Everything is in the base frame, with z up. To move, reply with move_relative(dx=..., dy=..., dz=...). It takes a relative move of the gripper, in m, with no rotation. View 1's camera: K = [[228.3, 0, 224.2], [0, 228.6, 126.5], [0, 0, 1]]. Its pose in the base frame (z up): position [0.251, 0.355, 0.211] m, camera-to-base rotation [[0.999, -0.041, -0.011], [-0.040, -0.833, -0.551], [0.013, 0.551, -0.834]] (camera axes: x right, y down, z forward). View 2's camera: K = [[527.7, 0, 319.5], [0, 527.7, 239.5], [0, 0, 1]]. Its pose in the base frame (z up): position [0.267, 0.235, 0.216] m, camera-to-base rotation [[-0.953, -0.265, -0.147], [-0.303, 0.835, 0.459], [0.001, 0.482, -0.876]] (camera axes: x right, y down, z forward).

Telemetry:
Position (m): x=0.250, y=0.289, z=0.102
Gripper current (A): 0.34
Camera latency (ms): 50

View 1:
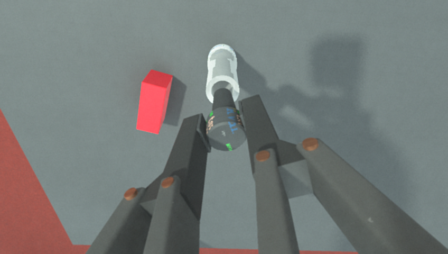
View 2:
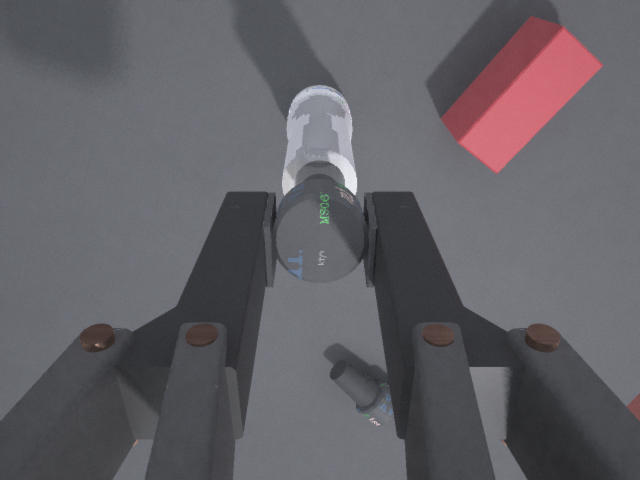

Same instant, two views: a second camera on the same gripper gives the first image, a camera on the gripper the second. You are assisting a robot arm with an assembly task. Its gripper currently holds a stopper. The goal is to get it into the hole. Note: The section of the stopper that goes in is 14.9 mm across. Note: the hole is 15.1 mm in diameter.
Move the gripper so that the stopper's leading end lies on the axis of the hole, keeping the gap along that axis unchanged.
move_relative(dx=0.000, dy=0.000, dz=0.000)
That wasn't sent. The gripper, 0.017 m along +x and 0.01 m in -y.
move_relative(dx=0.017, dy=-0.010, dz=0.000)
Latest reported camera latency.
50 ms
